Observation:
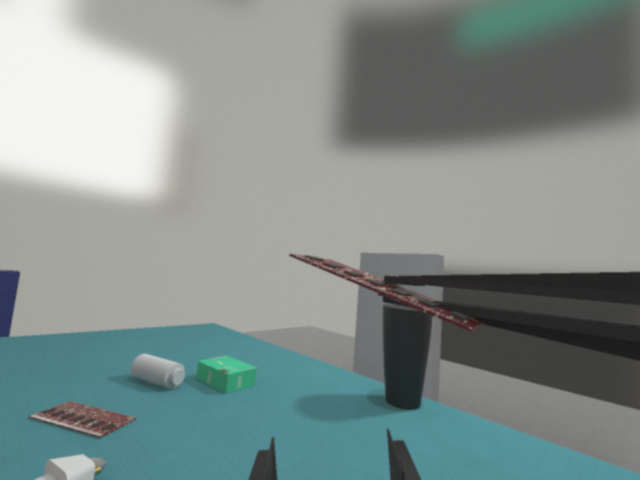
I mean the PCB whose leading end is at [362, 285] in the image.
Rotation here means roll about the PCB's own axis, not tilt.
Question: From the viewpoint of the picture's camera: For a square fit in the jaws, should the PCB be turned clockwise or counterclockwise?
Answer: counterclockwise

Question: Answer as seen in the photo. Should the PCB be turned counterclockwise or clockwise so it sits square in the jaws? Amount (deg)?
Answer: counterclockwise, 15°

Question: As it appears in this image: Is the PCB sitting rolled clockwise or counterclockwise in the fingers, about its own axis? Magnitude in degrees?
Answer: clockwise, 15°
